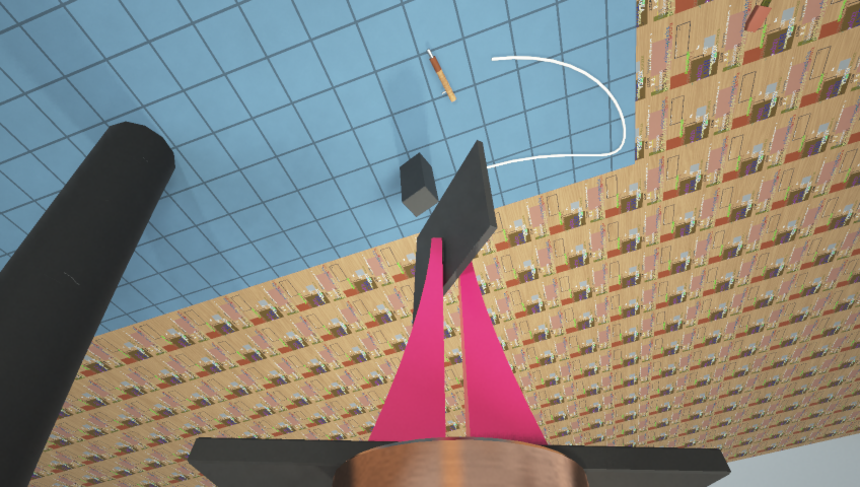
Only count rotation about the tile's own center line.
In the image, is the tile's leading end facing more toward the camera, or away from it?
Away
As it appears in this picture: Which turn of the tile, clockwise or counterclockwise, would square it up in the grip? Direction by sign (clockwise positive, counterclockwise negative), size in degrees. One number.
-23
